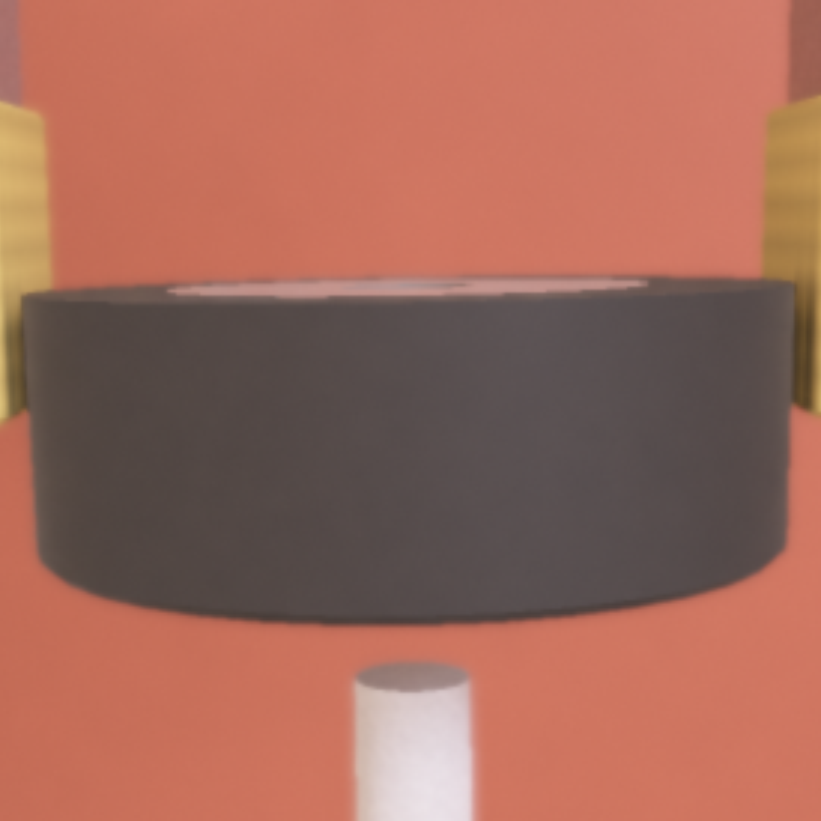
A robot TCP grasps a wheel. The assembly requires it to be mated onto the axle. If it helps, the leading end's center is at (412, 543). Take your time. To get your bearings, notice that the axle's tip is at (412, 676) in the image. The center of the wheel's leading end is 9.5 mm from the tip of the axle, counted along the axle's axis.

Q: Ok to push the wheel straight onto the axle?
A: Yes. It's lined up and straight, so guide it straight on.
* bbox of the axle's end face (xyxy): [354, 661, 470, 692]
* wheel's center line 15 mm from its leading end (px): (409, 328)
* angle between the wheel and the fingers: 1°
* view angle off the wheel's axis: 79°
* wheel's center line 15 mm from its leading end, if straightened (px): (410, 328)
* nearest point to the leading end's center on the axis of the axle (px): (410, 544)
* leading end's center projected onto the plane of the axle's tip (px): (414, 675)
